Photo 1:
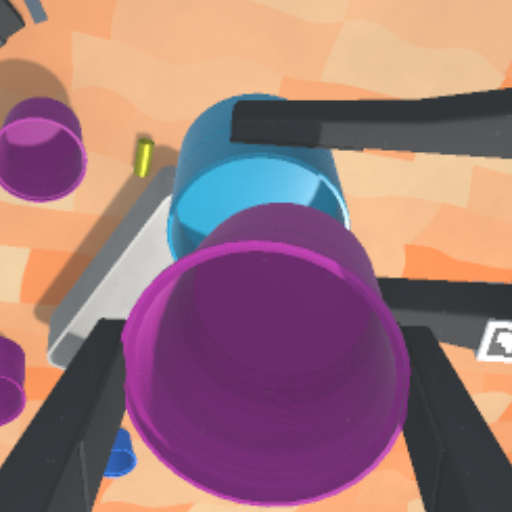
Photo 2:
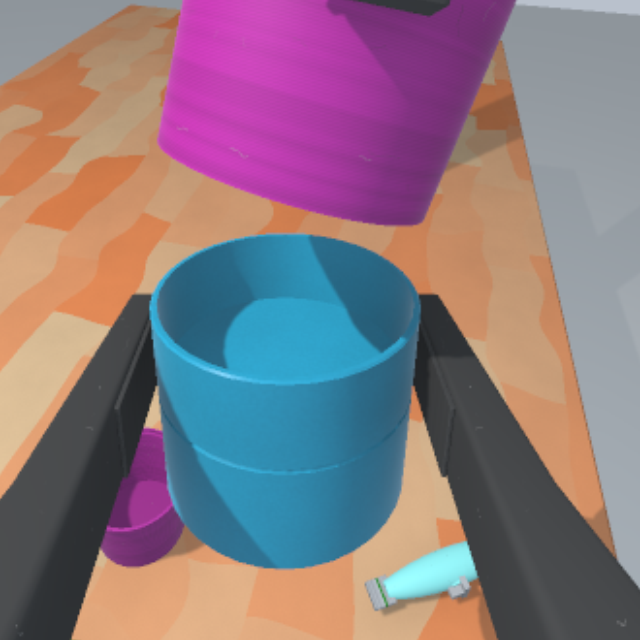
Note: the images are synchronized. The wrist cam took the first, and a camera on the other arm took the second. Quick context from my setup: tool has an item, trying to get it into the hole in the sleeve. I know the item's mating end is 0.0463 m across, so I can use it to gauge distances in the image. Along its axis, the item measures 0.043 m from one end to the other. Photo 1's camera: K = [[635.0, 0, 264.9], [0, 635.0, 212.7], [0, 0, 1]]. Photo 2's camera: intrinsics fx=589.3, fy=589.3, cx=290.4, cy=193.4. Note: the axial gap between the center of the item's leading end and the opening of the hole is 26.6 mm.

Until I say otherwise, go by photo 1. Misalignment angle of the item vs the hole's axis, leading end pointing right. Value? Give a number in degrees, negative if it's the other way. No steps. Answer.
7.7
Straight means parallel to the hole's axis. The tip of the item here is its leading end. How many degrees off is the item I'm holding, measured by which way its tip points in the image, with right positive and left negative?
7.7°
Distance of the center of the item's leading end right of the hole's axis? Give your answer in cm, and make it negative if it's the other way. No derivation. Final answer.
0.52
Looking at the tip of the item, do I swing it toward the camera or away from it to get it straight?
Toward
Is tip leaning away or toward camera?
away
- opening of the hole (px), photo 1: [258, 235]
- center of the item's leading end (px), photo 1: [282, 292]
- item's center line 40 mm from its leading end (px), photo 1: [262, 373]
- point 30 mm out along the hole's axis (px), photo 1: [261, 304]
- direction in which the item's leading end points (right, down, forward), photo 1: [0.12, -0.26, 0.96]
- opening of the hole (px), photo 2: [285, 292]
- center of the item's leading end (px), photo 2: [292, 174]
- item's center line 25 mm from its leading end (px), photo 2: [335, 29]
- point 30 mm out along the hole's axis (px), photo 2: [285, 146]
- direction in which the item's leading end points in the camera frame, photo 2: [-0.28, 0.94, 0.21]
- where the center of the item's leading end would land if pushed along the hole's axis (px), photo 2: [291, 306]
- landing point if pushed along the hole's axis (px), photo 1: [277, 233]
